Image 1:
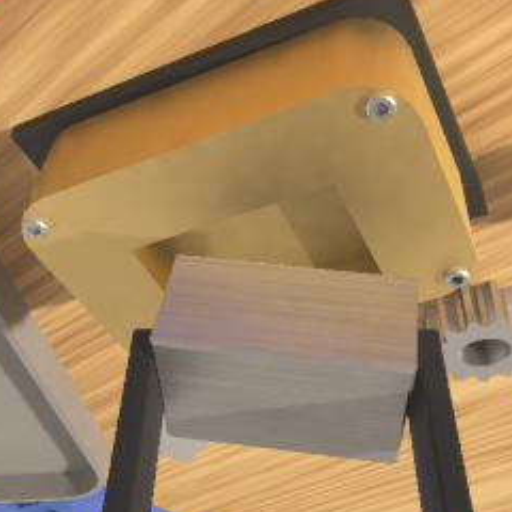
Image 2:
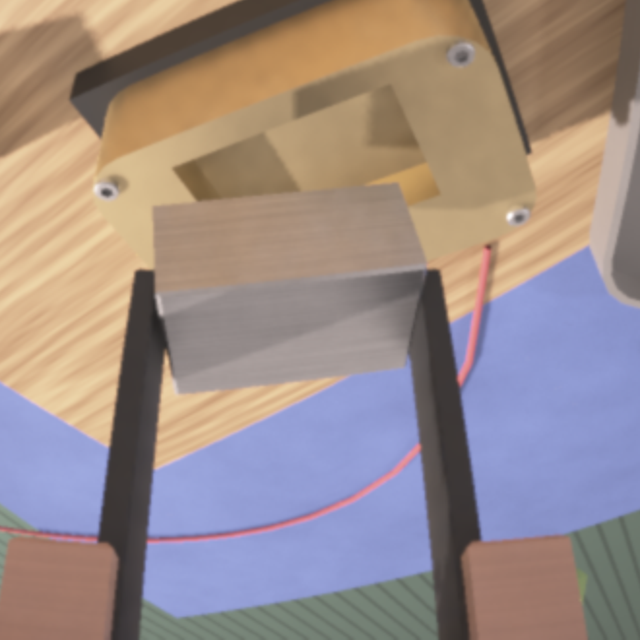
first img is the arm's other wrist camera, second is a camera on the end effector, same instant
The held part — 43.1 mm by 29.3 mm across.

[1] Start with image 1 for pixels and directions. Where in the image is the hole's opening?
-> [262, 269]

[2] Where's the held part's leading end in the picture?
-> [294, 316]

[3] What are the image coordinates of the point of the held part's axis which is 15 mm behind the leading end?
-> [284, 381]

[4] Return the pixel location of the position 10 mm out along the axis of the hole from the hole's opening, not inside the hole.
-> [259, 306]

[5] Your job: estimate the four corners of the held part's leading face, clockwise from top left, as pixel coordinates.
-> [181, 254], [413, 278], [396, 371], [193, 348]

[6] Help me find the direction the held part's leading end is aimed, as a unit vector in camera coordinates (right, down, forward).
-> [0.14, -0.70, 0.70]

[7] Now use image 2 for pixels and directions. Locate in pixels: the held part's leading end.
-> [277, 248]

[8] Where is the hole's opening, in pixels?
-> [310, 181]

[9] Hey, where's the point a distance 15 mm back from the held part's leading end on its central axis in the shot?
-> [288, 311]

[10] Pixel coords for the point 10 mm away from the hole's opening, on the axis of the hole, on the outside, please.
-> [313, 218]

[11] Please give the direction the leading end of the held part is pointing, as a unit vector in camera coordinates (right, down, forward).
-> [-0.14, -0.66, 0.74]

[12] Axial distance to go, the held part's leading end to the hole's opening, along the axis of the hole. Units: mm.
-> 15 mm

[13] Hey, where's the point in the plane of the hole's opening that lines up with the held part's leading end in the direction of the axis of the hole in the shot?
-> [274, 193]

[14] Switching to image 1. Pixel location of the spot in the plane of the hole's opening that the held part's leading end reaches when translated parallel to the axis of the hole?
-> [296, 260]

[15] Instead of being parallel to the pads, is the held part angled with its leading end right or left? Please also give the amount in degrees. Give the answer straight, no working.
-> 8° right

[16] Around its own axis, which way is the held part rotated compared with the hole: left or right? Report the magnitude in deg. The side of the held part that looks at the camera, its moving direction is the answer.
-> 25° right

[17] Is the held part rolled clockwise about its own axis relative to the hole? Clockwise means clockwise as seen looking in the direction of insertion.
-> Yes

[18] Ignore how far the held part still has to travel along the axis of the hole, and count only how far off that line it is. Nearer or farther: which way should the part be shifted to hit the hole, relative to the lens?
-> Farther

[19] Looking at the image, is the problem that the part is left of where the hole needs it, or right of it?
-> It's right of it.

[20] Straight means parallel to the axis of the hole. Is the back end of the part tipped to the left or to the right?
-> left

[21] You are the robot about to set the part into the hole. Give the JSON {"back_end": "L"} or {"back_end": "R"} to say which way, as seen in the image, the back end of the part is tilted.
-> {"back_end": "L"}
